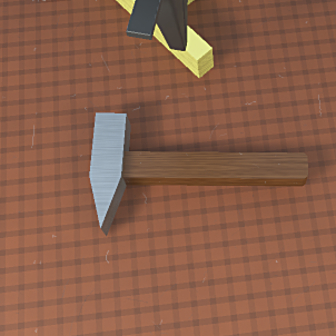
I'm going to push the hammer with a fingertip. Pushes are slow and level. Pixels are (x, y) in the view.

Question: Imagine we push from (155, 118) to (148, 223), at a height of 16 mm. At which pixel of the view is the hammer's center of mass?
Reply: (119, 163)

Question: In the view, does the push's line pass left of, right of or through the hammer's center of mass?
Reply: Right of it

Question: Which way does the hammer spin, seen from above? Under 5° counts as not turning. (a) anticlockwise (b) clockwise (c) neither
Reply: b
